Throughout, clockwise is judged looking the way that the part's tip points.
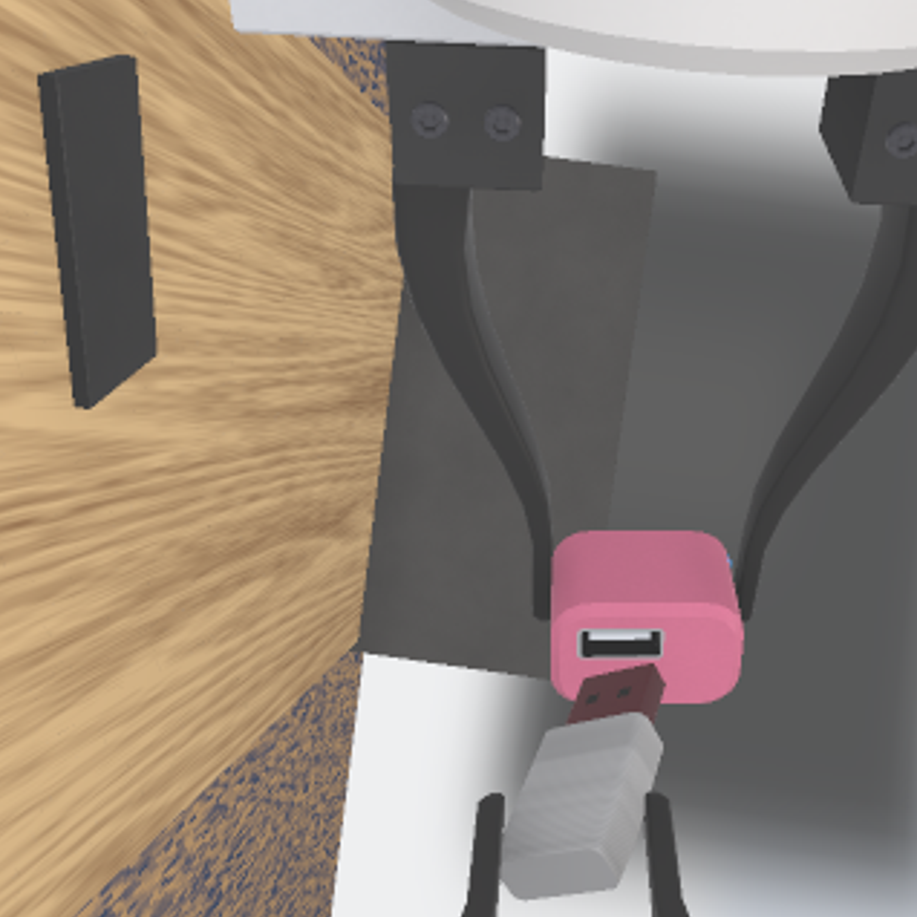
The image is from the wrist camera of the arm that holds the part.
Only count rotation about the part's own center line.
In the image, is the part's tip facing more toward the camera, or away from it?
Away

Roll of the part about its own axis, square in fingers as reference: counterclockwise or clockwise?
Counterclockwise

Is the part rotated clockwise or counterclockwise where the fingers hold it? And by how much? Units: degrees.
28.3° counterclockwise
